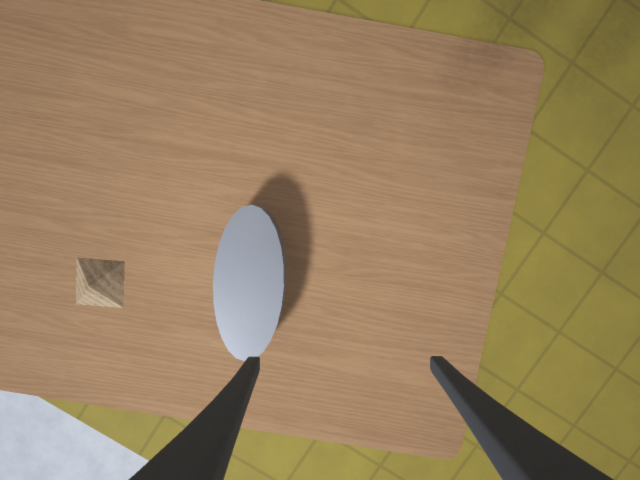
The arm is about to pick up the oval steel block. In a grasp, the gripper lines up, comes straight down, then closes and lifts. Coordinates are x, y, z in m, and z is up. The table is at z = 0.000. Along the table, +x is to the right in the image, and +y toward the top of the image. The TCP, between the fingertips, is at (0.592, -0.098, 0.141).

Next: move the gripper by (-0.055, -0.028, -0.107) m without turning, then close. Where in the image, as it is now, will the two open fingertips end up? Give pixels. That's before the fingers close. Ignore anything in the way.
(199, 334) and (293, 334)

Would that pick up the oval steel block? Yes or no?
No
